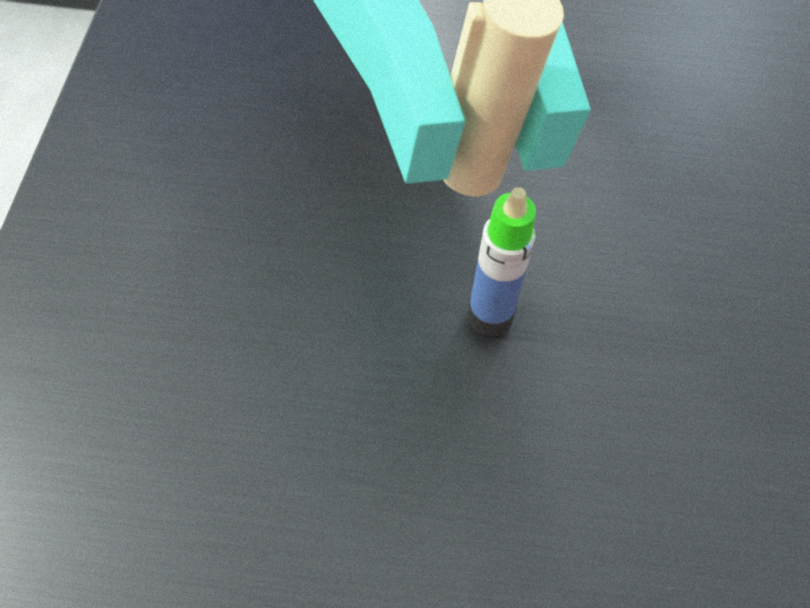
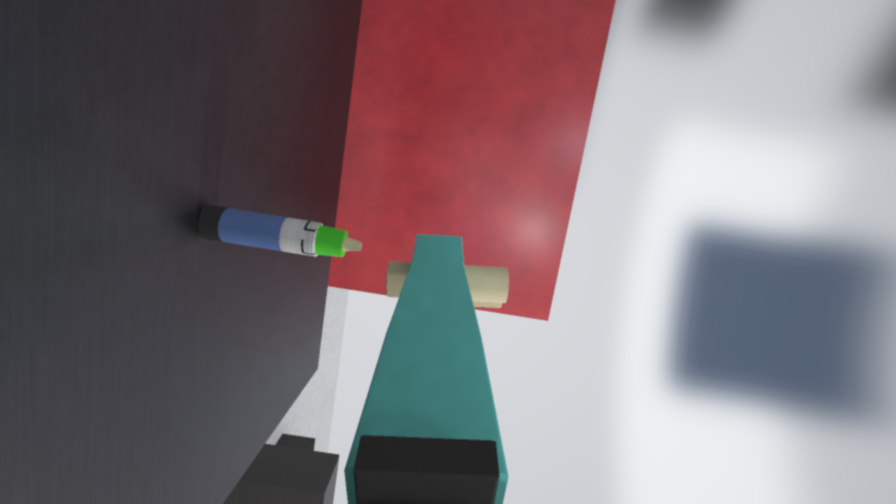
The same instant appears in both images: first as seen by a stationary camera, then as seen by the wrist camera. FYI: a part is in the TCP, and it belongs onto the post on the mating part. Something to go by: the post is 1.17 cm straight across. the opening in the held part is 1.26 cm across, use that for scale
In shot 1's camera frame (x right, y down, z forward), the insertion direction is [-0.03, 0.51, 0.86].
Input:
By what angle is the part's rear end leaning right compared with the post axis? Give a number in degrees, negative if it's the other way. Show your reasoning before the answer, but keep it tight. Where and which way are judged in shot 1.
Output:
Leading end at [470, 170]
30 mm back along its center line: [500, 79]
If it were straight, that would be at [484, 75]
The difference has a component of 16.1 px right
At about 4.97 px/mm, that's 16.1 / 4.97 = 3.2 mm
Its rear end leans asin(3.2 / 30) = 6° that way, so its leading end points left
Answer: 6

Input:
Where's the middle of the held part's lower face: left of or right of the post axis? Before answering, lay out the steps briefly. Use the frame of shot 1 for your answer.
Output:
Leading end at [470, 170], post at [518, 192]
Gap along the axis ≈ 12.0 mm
Pushed straight on, it lands at [465, 202]
Its miss has a component of 50.1 px left
Scale that way ≈ 4.13 px/mm
Offset = 50.1 / 4.13 = 12.1 mm
Answer: Left

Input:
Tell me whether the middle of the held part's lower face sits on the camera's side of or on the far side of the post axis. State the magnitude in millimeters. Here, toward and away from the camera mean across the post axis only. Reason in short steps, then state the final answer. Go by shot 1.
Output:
Shot 1: leading end at [470, 170], post at [518, 192]
Shot 2: leading end at [388, 279], post at [361, 246]
Let g be the gap along the axis, d the offset away from shot 1's camera, and s the offset to the right in shot 1
s ≈ -12.2 mm
In shot 1 it looks 2.6 mm out along the axis: 0.63 g + 0.78 d + 0.03 s = 2.6
In shot 2 it looks 13.1 mm out along the axis: 0.98 g - 0.18 d - 0.02 s = 13.1
Solving: g = 12.0 mm, d = -5.9 mm
Answer: Camera's side, 5.9 mm

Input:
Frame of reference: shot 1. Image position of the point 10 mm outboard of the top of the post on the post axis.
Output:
[524, 166]

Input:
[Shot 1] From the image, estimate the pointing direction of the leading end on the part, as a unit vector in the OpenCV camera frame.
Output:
[-0.14, 0.49, 0.86]

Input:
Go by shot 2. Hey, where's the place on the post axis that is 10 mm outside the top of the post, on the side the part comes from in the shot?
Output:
[386, 250]

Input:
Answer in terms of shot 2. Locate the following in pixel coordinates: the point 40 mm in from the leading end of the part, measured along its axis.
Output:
[484, 284]

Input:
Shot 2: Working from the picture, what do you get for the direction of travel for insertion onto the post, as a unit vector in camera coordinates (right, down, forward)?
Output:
[-0.99, -0.16, -0.03]

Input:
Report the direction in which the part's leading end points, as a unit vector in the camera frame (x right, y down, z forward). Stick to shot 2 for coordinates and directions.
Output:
[-1.00, -0.05, -0.02]

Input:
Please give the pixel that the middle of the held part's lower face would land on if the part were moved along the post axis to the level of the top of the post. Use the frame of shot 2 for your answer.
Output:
[359, 274]
